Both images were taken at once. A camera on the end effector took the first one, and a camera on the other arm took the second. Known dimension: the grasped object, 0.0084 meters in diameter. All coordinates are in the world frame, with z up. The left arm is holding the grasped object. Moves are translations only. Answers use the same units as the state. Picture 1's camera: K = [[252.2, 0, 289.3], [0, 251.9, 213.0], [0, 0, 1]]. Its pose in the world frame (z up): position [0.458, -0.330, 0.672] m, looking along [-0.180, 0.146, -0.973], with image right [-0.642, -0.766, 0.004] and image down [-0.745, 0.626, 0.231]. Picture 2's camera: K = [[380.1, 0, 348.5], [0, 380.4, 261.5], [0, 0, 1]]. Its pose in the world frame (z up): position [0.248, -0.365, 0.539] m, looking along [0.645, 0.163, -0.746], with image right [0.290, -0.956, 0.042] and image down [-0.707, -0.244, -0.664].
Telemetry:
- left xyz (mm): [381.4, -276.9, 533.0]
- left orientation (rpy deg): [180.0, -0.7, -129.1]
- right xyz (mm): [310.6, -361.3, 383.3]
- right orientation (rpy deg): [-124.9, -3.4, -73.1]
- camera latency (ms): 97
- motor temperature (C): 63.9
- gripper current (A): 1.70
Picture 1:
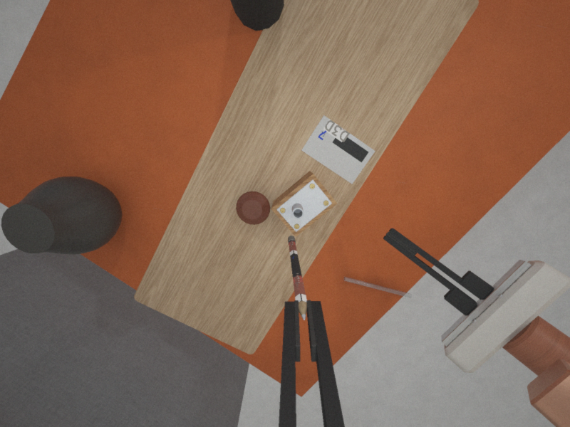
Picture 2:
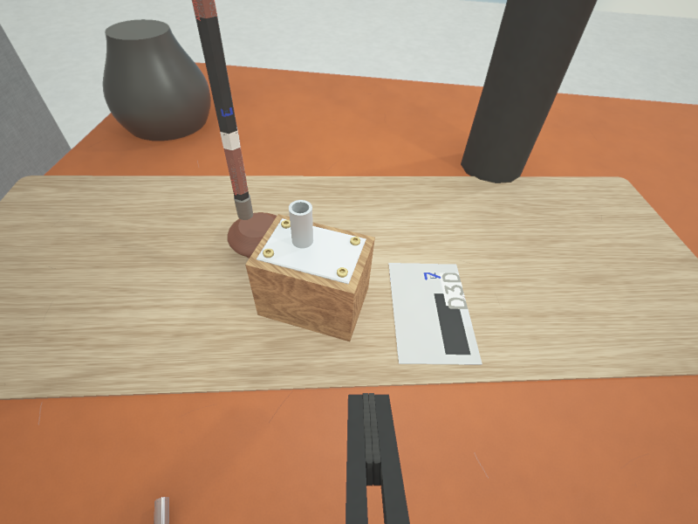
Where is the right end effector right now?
[310.6, -361.3, 383.3]

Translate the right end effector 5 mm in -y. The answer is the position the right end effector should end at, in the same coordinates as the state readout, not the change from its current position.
[310.6, -366.3, 383.3]

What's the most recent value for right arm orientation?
[-124.9, -3.4, -73.1]
